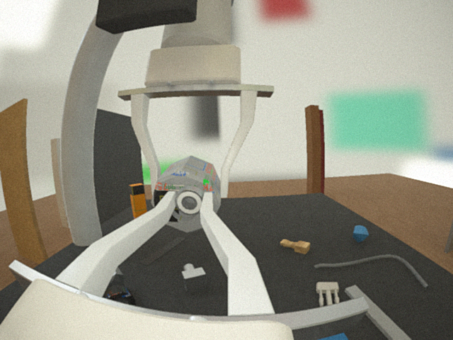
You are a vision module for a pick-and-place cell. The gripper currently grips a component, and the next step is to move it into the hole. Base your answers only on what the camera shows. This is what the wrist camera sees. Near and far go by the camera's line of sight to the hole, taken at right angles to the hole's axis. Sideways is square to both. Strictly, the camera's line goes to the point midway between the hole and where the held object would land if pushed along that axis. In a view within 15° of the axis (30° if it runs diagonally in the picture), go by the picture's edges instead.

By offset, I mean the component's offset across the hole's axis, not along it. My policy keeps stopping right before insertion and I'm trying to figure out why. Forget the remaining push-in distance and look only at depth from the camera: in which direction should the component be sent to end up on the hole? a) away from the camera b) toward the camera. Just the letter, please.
a
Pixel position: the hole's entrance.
[183, 209]
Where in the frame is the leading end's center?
[190, 198]
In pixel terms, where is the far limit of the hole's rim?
[179, 220]
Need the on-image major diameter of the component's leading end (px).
29
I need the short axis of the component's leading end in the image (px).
25
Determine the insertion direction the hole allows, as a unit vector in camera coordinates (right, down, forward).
[-0.01, -0.32, 0.95]
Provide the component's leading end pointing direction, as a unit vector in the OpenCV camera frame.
[-0.01, -0.32, 0.95]
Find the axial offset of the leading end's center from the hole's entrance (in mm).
5.9
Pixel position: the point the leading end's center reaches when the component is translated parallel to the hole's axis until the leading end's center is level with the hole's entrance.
[192, 194]
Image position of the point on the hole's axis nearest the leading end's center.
[181, 213]
